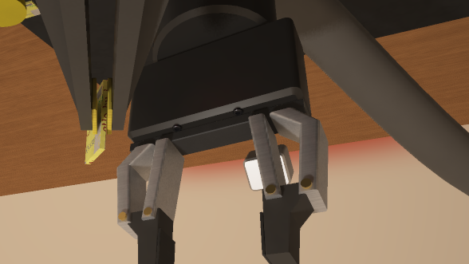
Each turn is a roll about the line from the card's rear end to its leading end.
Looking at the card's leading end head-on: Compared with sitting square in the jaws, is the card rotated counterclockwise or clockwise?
Counterclockwise
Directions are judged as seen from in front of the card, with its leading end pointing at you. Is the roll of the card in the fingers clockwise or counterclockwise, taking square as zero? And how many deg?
4° counterclockwise
